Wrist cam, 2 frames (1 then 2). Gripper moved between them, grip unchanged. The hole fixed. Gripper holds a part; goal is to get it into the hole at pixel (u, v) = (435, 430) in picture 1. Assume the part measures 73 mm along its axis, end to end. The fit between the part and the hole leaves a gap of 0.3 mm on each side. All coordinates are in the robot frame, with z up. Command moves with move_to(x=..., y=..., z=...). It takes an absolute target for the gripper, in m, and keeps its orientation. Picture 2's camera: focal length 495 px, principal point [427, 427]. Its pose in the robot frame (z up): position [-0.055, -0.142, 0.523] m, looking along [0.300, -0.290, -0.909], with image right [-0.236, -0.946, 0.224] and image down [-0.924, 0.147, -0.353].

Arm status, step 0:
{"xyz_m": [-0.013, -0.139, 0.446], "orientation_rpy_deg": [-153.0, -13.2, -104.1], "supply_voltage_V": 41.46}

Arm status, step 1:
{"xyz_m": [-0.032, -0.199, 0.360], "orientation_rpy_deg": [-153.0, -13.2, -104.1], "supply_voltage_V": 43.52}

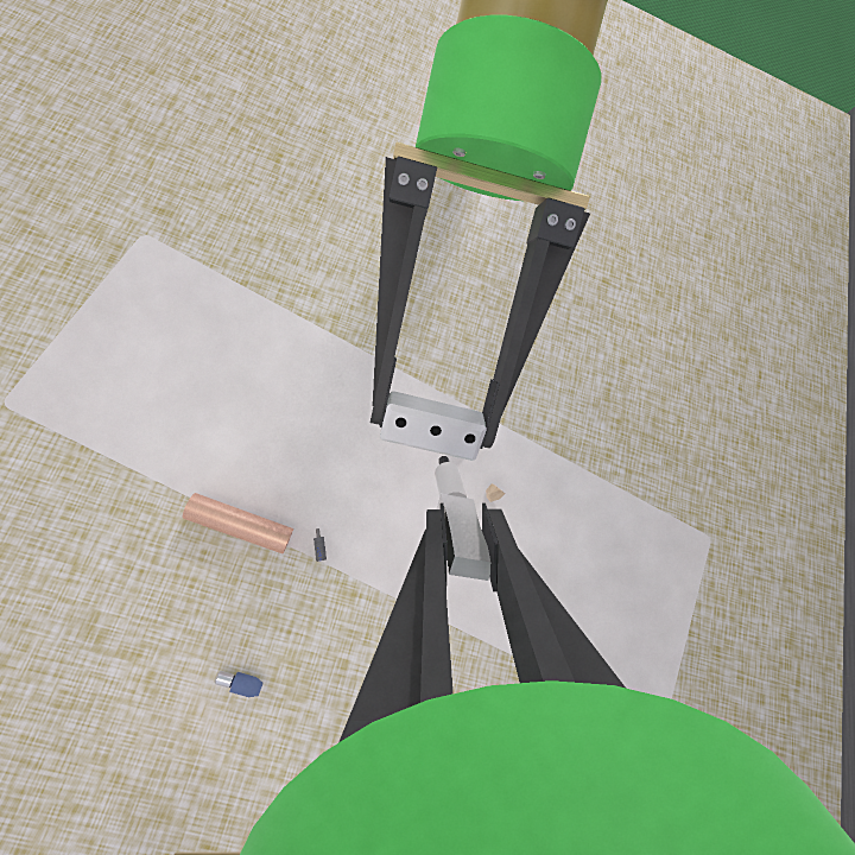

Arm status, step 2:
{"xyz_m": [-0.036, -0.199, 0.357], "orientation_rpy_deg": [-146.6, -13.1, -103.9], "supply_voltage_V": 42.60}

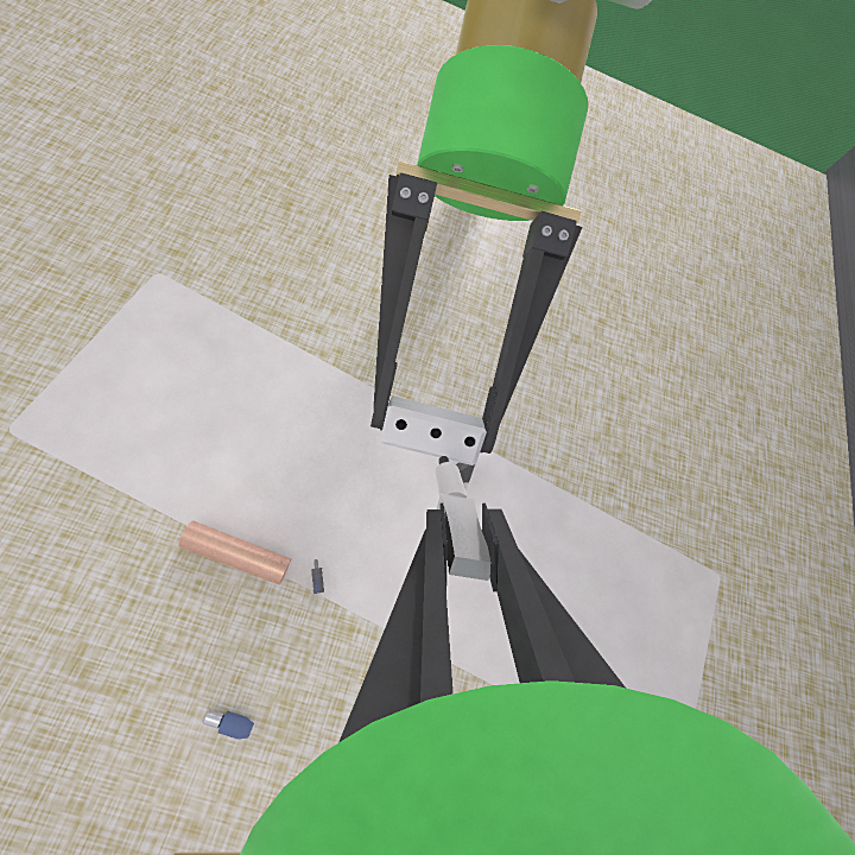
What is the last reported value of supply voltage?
42.60 V
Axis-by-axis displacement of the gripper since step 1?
[-0.004, 0.000, -0.003]
